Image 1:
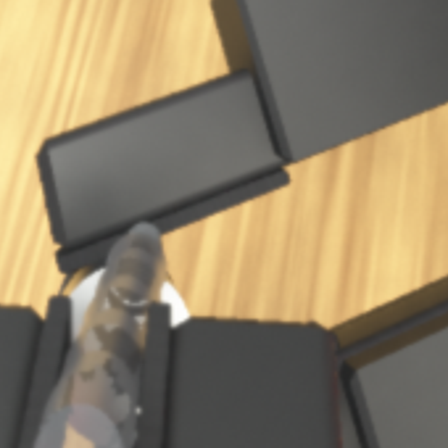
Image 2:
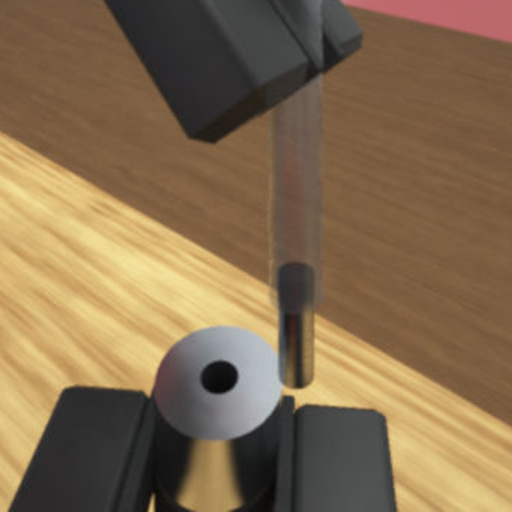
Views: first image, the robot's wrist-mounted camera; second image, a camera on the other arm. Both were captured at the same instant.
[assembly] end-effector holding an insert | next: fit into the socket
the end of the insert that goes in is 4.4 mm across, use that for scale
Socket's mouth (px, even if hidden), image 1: (121, 353)
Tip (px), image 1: (144, 244)
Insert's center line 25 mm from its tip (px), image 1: (122, 317)
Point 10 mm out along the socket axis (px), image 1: (125, 374)
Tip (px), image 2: (296, 376)
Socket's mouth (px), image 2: (219, 376)
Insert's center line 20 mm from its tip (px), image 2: (295, 210)
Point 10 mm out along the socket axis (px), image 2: (221, 310)
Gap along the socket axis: 6 mm
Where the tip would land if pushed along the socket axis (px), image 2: (293, 420)
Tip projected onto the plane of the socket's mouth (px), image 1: (141, 237)
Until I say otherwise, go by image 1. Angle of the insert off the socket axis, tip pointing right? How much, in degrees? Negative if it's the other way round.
7
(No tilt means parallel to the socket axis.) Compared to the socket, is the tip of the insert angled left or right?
Right.
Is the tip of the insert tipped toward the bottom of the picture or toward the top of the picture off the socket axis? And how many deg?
6° up
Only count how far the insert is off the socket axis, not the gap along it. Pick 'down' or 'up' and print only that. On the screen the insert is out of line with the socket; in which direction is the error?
up
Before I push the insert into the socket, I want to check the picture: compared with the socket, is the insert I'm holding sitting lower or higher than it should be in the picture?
higher
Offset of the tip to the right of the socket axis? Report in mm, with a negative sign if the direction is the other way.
2
